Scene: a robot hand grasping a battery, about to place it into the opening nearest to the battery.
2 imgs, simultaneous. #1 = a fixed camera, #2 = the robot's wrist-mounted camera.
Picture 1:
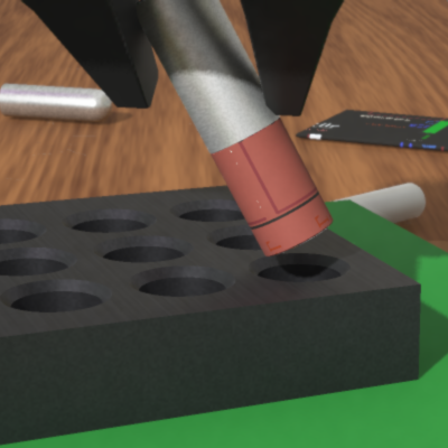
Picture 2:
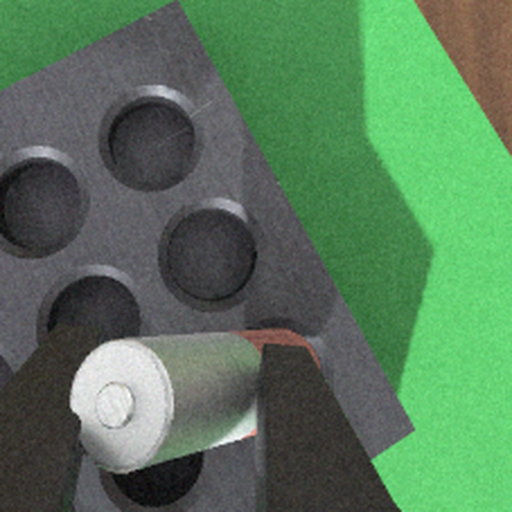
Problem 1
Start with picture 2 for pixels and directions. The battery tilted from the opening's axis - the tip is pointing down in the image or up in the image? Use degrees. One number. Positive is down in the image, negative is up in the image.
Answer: 2
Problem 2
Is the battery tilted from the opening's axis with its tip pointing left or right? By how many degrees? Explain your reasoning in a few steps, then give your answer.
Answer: Tip at (280, 375)
50 mm back along its center line: (118, 404)
If it were straight, that would be at (324, 427)
The difference has a component of 204.0 px left
At about 8.68 px/mm, that's 204.0 / 8.68 = 23.5 mm
Its tail end leans asin(23.5 / 50) = 28° that way, so its tip points right
Answer: Right, 28°
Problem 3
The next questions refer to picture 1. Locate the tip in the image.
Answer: (300, 239)
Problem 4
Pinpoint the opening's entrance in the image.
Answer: (299, 267)
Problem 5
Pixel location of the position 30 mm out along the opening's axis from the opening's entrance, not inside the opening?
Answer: (298, 104)
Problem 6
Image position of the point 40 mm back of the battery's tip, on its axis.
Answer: (194, 40)
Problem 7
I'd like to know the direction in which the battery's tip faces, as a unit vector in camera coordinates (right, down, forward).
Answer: [0.45, 0.85, 0.29]
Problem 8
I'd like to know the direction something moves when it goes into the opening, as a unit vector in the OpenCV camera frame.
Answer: [-0.03, 0.92, 0.38]
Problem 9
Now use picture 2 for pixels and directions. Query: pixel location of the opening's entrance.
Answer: (277, 378)
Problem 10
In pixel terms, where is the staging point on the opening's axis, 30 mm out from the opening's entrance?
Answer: (298, 404)
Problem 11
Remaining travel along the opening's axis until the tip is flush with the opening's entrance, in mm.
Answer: 5.1 mm
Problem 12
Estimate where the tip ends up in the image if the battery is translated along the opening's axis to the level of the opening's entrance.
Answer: (277, 372)
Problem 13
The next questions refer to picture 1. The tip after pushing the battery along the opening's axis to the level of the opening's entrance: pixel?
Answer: (300, 265)
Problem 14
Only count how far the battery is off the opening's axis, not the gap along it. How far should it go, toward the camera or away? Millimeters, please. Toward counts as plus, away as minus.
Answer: +1.0 mm
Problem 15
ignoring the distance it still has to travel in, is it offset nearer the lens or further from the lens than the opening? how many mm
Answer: further from the lens, 1.0 mm
